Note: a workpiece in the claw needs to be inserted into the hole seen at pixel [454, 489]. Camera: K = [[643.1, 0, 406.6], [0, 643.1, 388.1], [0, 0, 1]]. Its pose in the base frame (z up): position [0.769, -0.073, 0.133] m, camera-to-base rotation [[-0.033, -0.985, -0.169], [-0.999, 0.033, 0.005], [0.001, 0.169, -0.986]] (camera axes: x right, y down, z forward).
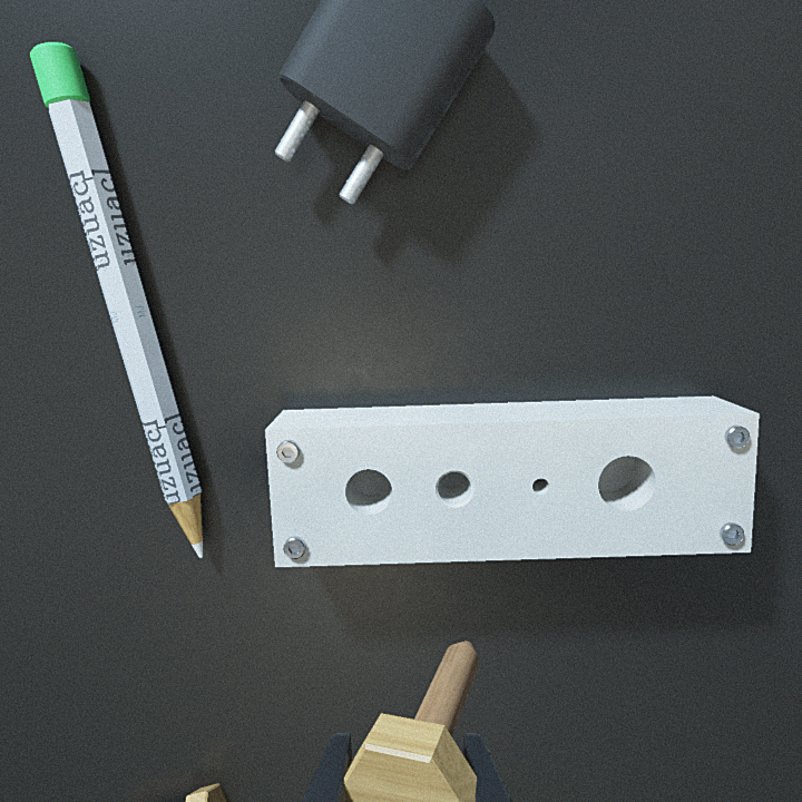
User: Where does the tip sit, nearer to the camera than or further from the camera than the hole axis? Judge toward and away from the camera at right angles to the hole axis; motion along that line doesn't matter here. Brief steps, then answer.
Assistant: Tip at x=467, y=647, hole at x=454, y=489
Gap along the axis ≈ 44.8 mm
Pushed straight in, it lands at x=450, y=548
Its miss has a component of 57.8 px further from the camera
Scale that way ≈ 3.73 px/mm
Offset = 57.8 / 3.73 = 15.5 mm
Answer: further
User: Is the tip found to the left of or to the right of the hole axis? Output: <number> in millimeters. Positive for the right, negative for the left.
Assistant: -3.8
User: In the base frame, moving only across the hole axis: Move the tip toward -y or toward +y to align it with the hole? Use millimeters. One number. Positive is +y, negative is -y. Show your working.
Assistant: Move to the right ≈ 3.8 mm, along [0.16, -0.99, 0.00]
Move further from the camera ≈ -15.5 mm, along [-0.99, -0.16, 0.00]
y: 3.8 × -0.99 + -15.5 × -0.16 = -1.3 mm
Answer: -1.3
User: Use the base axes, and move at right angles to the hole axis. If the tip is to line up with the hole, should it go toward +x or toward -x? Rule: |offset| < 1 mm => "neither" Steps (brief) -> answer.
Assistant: Move to the right ≈ 3.8 mm, along [0.16, -0.99, 0.00]
Move further from the camera ≈ -15.5 mm, along [-0.99, -0.16, 0.00]
x: 3.8 × 0.16 + -15.5 × -0.99 = 16.0 mm
Answer: +x
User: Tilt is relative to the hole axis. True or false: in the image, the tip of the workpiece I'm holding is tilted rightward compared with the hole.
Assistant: True
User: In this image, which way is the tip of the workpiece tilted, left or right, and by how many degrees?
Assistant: Right, 20 degrees
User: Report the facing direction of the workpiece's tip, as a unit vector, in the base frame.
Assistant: [0.04, -0.33, -0.94]
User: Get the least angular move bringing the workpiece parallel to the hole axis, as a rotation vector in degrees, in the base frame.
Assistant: [19, 3, 0]
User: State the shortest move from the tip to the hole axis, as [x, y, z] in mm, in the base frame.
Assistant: [15.9, -1.3, 0.0]
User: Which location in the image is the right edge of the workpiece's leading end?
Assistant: x=473, y=647
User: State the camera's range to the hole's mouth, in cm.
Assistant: 16.5 cm
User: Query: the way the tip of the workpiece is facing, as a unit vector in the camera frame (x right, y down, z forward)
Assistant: [0.33, -0.21, 0.92]
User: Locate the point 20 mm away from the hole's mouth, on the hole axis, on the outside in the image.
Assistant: x=461, y=518
